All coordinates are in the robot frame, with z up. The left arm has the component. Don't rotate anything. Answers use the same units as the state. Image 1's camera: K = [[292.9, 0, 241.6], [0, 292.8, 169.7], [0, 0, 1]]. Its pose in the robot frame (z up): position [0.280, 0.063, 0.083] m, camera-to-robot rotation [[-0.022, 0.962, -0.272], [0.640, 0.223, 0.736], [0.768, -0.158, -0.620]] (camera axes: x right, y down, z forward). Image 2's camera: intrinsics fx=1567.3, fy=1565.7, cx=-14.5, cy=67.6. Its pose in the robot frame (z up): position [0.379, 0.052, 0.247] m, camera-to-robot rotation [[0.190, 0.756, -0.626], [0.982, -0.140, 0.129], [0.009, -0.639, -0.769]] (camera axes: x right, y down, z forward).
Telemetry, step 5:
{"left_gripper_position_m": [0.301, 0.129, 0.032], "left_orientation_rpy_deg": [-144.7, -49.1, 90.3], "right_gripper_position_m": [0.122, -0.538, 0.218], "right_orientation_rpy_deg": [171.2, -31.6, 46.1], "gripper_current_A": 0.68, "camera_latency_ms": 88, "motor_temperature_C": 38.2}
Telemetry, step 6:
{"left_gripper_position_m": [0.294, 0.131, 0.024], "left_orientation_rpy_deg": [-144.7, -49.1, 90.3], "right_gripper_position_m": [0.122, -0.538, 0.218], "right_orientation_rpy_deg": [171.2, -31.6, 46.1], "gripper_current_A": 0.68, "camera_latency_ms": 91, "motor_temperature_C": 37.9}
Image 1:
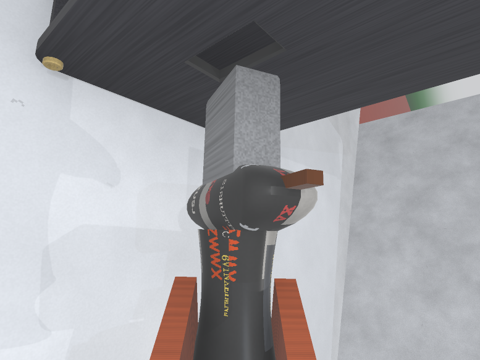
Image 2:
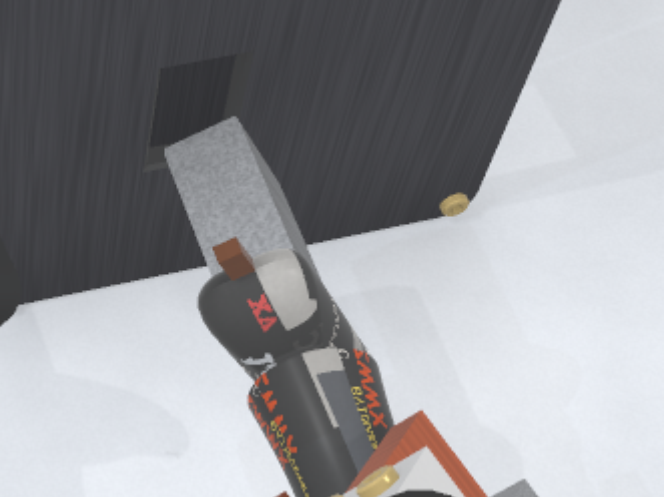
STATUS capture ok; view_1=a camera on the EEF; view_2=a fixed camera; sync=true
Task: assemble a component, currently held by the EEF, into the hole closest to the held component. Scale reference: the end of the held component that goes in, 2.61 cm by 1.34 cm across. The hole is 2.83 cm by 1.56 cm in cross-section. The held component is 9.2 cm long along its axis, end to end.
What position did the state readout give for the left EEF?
[0.294, 0.131, 0.024]
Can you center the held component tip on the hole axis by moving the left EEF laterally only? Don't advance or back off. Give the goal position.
[0.294, 0.131, 0.021]
